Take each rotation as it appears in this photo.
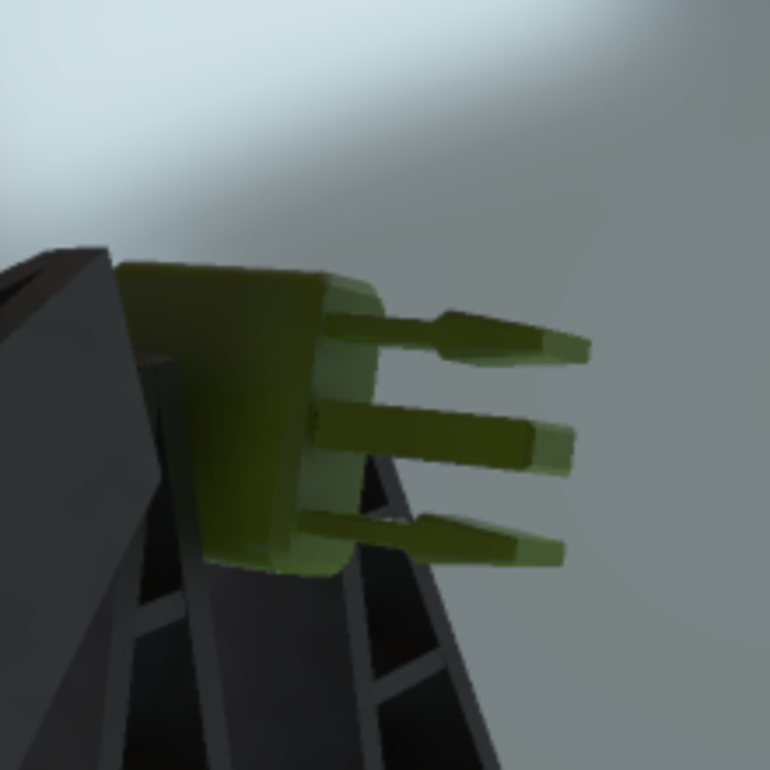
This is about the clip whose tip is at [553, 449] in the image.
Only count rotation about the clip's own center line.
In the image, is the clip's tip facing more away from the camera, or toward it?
Toward
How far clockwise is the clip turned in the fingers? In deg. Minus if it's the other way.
+19
